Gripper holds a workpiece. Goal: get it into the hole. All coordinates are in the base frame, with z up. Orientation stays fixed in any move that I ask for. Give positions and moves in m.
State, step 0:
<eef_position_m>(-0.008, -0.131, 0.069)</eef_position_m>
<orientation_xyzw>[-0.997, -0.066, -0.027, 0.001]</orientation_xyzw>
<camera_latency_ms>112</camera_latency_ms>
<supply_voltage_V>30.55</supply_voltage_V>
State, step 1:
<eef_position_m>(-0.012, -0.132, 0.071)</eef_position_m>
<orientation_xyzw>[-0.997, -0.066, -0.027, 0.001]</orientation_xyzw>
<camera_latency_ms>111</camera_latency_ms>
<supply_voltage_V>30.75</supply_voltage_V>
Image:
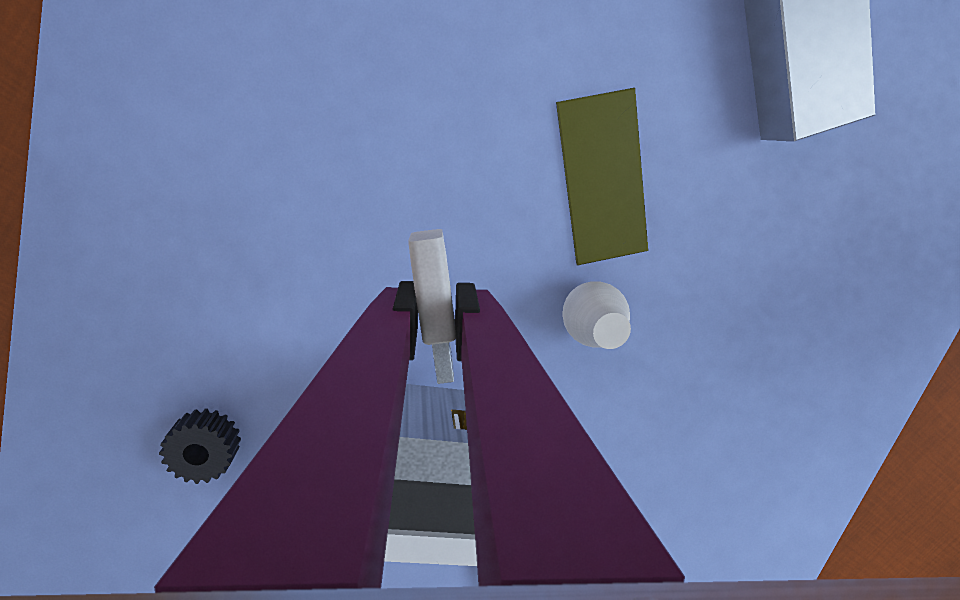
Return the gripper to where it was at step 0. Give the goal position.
(-0.008, -0.131, 0.069)
